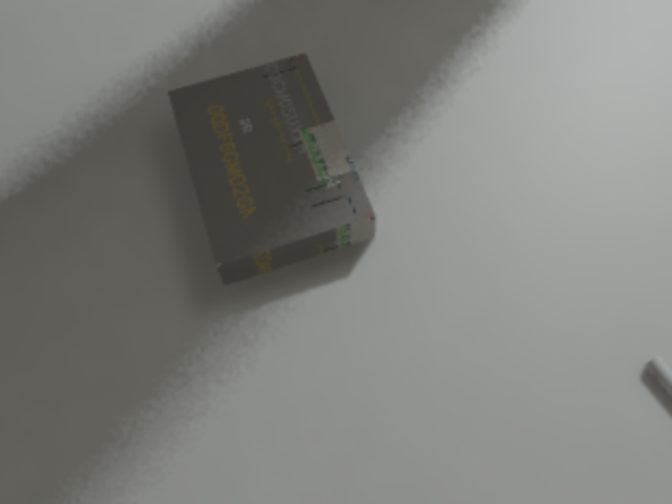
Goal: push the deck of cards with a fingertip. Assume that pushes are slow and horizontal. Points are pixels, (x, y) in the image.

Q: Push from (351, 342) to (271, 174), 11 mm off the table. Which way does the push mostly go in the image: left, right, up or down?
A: up

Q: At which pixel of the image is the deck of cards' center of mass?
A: (267, 161)

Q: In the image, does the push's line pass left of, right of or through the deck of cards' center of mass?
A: Through it

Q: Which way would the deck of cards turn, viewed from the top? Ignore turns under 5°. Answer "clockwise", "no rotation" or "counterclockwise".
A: no rotation
